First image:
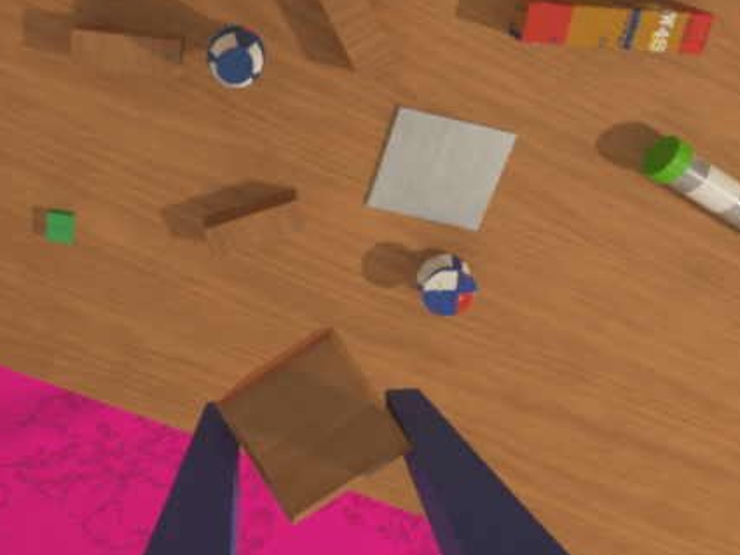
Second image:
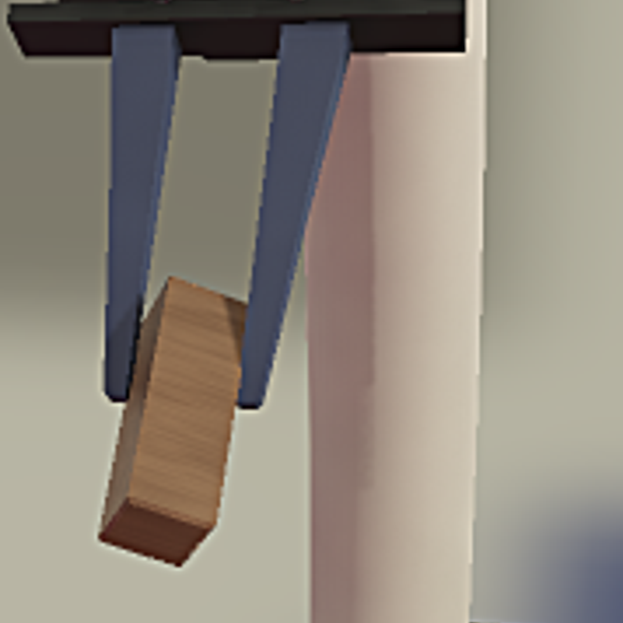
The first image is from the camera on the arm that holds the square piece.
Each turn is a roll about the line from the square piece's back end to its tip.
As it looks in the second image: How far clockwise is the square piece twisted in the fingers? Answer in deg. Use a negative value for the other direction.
28.9

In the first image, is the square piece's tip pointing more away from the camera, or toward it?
away

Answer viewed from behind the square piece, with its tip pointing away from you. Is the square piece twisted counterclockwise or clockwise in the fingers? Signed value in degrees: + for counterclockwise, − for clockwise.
28.9
